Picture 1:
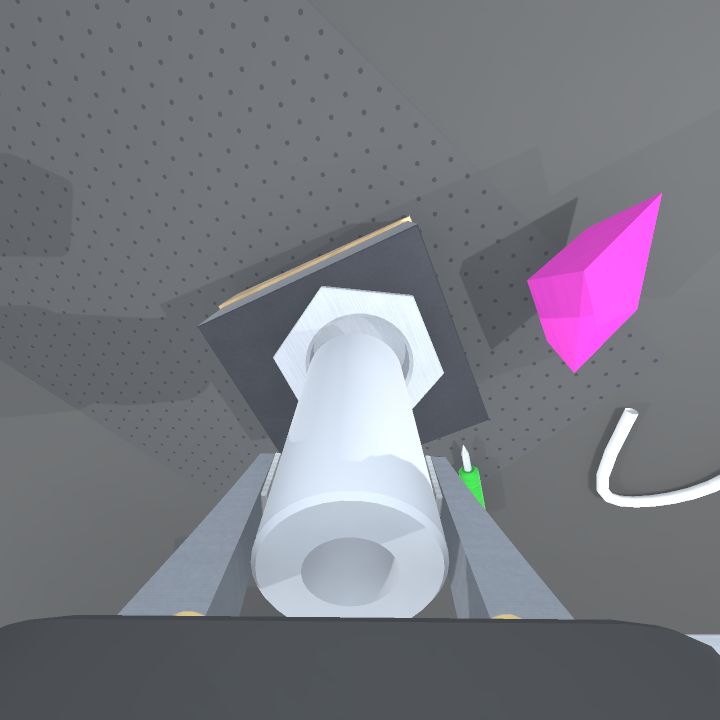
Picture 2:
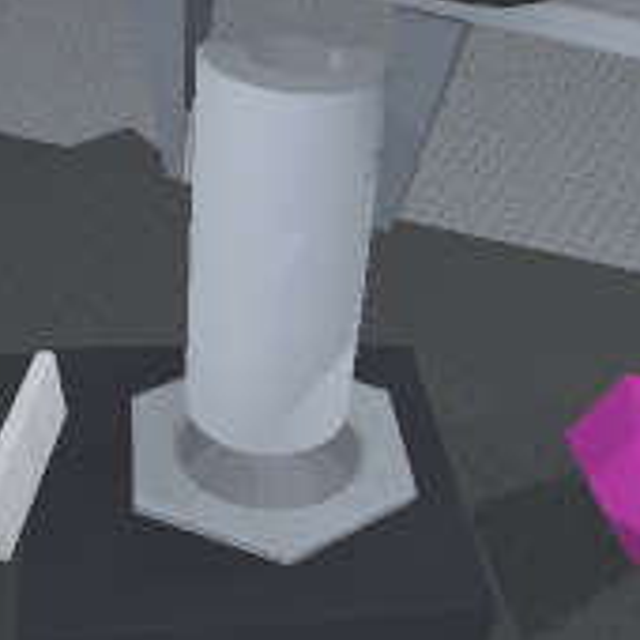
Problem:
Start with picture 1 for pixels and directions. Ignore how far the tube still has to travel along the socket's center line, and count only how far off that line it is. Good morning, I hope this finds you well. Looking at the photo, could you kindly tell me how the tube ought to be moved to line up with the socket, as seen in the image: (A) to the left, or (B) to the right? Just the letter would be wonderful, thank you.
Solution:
B
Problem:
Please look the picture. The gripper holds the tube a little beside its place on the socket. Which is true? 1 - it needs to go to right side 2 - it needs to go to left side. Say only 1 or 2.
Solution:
1
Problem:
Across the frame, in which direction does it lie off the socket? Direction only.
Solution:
left
